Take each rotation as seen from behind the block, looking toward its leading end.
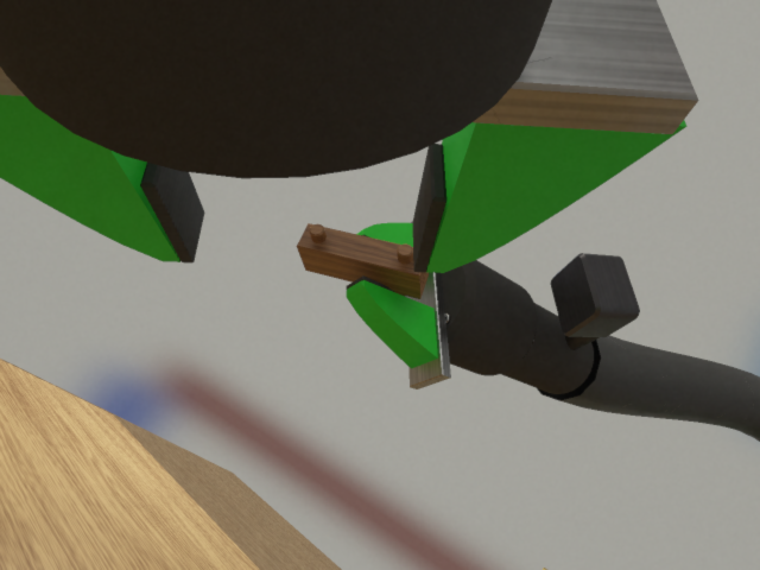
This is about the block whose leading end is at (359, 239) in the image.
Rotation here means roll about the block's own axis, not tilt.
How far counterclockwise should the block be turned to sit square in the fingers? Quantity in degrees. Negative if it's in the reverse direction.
-20
